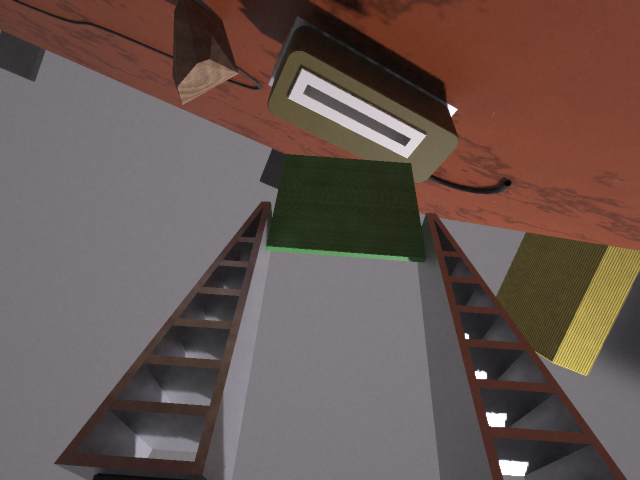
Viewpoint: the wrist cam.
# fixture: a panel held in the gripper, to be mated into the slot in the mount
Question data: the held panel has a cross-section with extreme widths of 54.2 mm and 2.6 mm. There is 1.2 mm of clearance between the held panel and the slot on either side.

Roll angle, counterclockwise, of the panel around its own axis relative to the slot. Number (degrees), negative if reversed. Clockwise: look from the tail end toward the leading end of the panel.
25
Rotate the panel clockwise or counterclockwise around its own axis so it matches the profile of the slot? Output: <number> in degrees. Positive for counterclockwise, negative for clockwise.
-25
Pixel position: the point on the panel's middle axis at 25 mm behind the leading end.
(347, 198)
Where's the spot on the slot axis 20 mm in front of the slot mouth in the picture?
(360, 140)
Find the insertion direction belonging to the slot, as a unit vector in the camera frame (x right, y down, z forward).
[0.05, -0.74, 0.68]
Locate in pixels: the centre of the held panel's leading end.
(348, 160)
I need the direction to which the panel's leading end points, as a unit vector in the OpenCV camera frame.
[0.06, -0.74, 0.67]
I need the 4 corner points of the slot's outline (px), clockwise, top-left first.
(307, 84), (411, 138), (405, 146), (302, 93)
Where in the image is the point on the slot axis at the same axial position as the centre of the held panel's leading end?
(360, 149)
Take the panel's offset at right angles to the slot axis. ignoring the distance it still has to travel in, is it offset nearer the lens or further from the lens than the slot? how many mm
further from the lens, 5.3 mm
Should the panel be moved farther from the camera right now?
No
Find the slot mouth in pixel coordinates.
(359, 117)
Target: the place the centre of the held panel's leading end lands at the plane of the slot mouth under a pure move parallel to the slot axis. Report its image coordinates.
(348, 127)
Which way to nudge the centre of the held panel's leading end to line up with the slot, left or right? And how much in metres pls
right, 0.0053 m
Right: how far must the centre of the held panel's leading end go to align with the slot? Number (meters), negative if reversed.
0.0053
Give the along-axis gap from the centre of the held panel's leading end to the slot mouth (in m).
0.0271 m
